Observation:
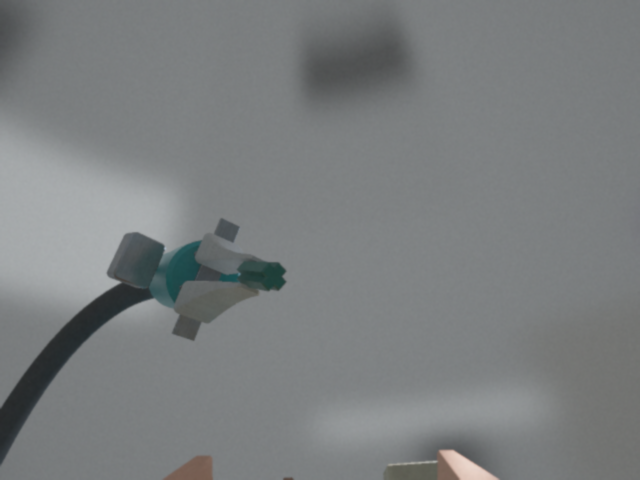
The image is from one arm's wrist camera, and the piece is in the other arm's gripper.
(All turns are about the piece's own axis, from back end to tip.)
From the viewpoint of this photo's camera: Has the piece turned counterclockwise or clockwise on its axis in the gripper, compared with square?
clockwise
